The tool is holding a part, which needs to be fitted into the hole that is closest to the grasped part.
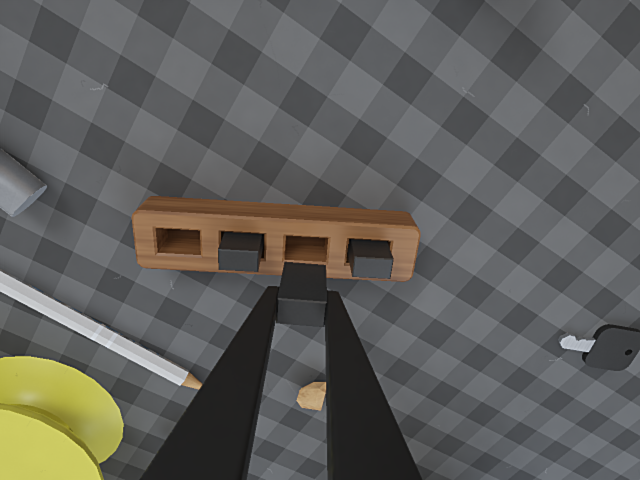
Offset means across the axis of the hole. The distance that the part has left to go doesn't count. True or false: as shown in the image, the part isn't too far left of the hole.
False
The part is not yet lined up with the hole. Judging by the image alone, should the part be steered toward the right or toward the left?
Toward the right
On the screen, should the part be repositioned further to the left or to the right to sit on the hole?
It should be repositioned further to the right.
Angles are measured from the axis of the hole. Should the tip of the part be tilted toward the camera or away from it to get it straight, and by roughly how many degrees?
Toward the camera, 5°
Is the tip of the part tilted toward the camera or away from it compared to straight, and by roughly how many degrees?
Away from the camera, 5°
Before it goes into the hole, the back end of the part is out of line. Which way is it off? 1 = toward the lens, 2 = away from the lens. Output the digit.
1
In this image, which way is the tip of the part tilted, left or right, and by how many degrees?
Right, 2 degrees
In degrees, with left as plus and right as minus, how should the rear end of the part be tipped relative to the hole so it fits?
-2°
